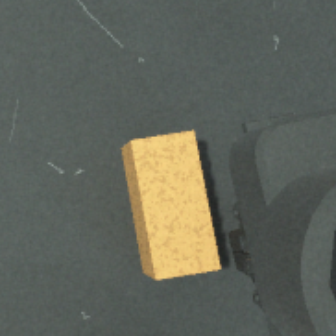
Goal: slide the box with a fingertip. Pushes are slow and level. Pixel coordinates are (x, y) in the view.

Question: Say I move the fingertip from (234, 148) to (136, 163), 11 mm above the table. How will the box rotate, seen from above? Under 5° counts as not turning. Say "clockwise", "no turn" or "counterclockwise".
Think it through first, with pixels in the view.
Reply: In the view, it goes mostly left.
The center of mass is at (167, 204).
The push's line passes above the center of mass.
Pushing left, above the center of mass, turns it counterclockwise.
Answer: counterclockwise
